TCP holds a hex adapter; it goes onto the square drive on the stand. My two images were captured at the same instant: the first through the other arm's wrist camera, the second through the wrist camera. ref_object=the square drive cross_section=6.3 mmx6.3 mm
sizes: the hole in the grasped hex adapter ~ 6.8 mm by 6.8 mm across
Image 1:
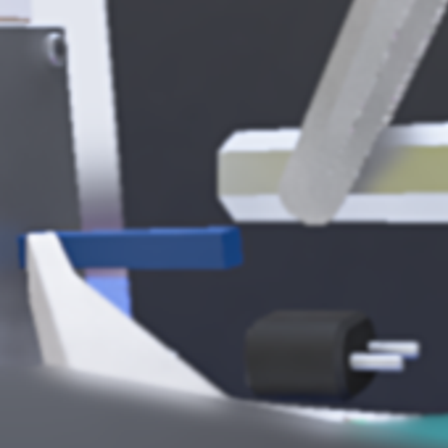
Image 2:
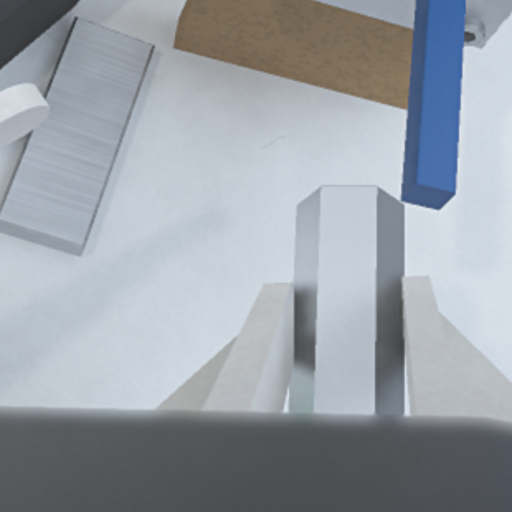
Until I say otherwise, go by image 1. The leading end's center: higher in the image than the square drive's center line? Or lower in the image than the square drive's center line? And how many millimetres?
11.7 mm higher
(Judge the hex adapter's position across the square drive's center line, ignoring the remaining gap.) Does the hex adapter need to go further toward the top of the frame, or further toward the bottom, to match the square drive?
Further toward the bottom
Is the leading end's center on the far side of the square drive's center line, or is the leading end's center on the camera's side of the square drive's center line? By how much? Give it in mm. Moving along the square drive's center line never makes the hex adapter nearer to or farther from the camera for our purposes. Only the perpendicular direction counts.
16.4 mm to the camera's side
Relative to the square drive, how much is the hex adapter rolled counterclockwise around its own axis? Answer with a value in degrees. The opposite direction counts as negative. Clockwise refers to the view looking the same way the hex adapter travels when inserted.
22
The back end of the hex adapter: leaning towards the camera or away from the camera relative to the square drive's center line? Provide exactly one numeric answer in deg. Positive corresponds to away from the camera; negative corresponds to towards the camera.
5
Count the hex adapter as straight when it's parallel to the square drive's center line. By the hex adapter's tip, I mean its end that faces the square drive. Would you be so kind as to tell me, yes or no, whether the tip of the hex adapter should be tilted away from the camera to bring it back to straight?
Yes
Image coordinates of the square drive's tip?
[231, 248]
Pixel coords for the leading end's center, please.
[234, 176]
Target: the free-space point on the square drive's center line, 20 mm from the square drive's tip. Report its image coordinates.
[338, 246]
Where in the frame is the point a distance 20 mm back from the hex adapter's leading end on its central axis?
[357, 174]
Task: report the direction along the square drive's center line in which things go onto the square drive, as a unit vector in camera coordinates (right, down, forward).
[-0.80, 0.07, 0.60]
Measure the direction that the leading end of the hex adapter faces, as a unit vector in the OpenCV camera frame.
[-0.85, 0.04, 0.53]
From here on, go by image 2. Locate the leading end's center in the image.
[351, 202]
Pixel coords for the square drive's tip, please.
[428, 197]
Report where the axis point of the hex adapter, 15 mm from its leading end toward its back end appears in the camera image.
[348, 315]
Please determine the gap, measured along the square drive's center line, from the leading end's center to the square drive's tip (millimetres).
10.6
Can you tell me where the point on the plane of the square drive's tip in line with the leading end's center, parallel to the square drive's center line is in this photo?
[358, 131]
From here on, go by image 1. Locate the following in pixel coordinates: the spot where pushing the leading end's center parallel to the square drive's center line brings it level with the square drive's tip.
[177, 179]
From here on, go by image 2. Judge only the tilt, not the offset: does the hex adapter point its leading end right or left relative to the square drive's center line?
Left
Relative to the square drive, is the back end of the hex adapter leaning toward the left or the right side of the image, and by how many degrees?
Toward the right side, 4 degrees
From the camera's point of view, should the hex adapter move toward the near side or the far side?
Toward the far side.
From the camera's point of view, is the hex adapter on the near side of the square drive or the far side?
The near side.
